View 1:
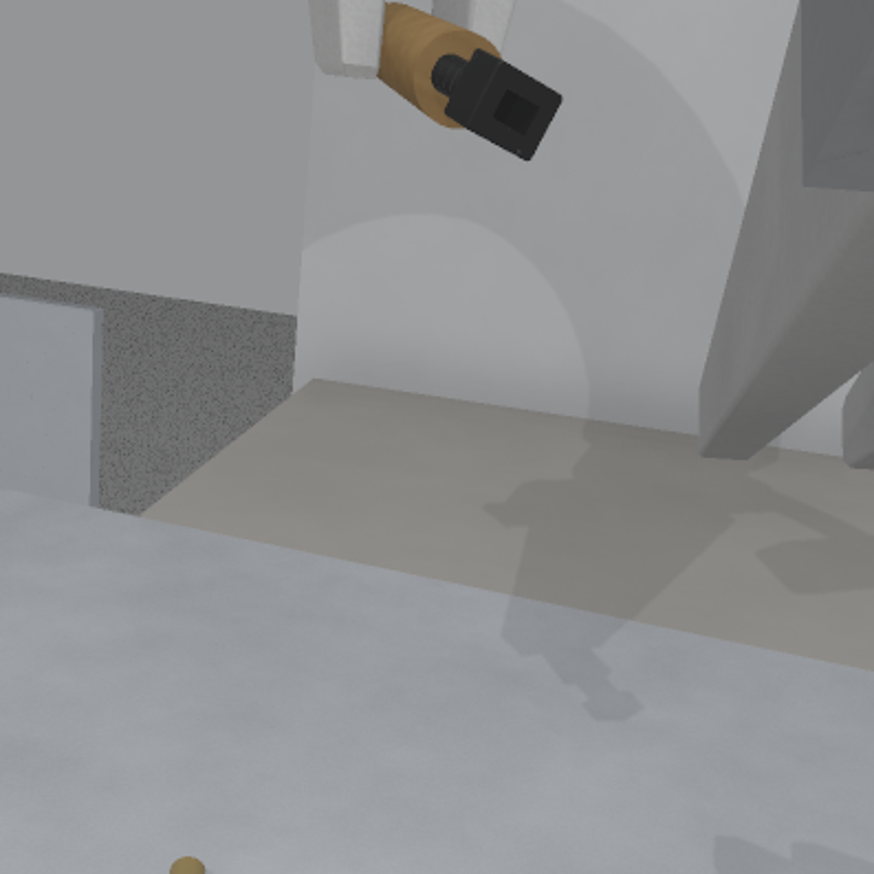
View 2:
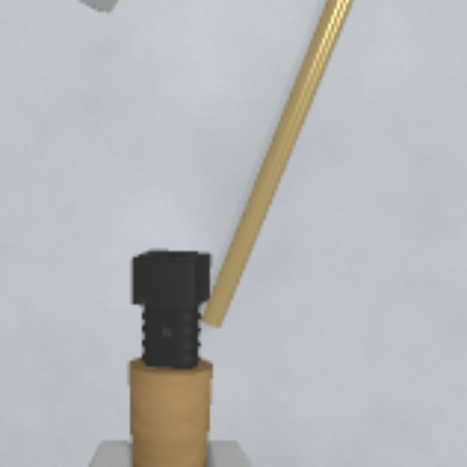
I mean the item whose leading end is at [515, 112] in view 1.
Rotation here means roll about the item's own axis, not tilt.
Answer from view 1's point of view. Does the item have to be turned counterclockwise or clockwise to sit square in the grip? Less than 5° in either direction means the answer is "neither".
counterclockwise
